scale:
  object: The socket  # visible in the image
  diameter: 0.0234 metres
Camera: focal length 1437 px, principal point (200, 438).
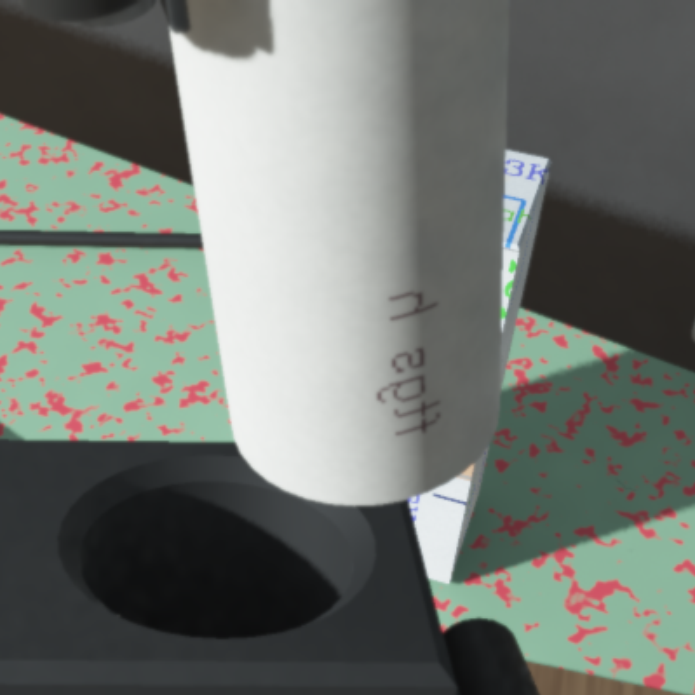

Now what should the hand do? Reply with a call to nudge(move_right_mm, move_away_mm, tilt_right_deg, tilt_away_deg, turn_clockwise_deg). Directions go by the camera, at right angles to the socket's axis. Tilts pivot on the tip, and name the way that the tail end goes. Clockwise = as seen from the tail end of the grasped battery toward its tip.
nudge(-11.3, 0.5, 7, 14, 0)

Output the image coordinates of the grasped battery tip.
(363, 411)

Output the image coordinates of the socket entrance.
(216, 538)

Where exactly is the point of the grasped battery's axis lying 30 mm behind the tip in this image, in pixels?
(341, 74)

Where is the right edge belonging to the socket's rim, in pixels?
(354, 548)

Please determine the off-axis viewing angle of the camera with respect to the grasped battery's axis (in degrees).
47 deg

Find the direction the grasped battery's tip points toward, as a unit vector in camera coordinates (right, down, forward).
[0.13, 0.71, 0.69]

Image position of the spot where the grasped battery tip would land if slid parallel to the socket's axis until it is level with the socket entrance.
(350, 551)

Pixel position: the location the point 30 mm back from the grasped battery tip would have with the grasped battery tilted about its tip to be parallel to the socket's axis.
(399, 30)
